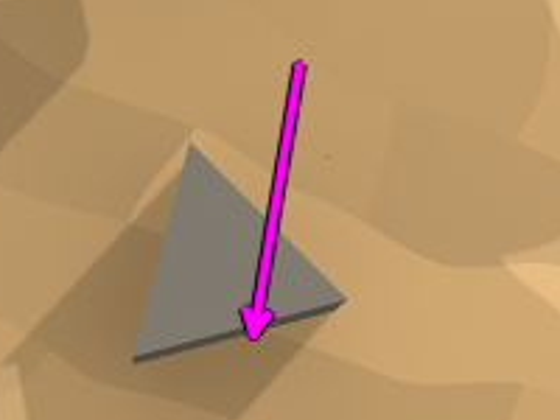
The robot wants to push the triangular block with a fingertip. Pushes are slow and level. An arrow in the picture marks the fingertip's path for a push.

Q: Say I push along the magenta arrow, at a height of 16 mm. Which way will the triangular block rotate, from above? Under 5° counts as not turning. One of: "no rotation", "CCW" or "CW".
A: CW

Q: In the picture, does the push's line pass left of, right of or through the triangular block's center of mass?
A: Right of it

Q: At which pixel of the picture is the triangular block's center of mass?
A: (220, 272)

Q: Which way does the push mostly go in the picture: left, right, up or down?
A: down
